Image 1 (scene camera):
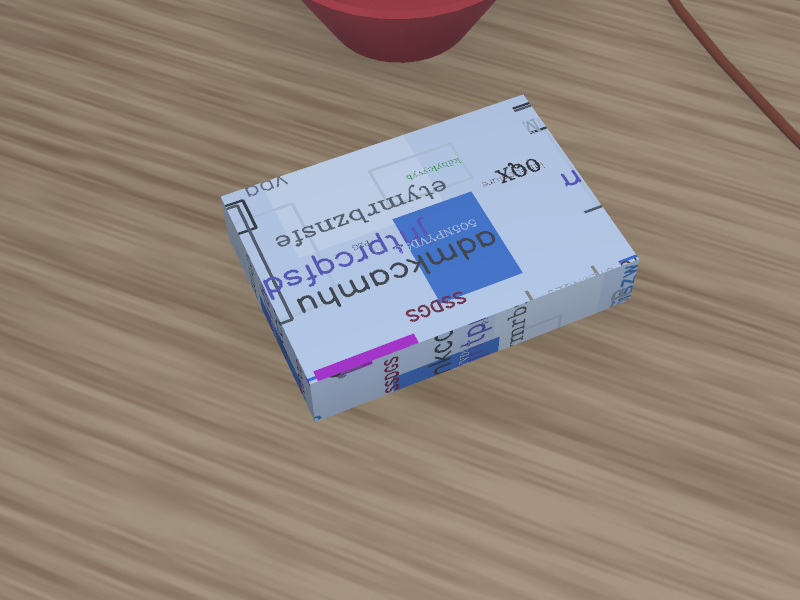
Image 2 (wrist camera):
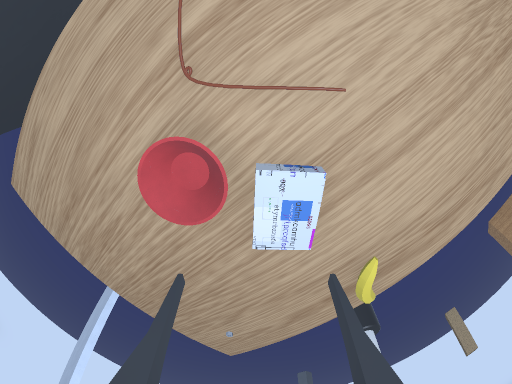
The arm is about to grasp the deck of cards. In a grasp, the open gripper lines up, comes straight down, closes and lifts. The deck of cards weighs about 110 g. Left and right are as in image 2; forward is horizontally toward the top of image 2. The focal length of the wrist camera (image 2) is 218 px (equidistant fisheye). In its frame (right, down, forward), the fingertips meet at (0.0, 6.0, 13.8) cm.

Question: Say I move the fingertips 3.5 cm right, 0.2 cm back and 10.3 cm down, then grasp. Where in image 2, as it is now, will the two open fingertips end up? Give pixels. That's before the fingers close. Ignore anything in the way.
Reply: (242, 206) and (333, 206)

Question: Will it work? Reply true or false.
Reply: true
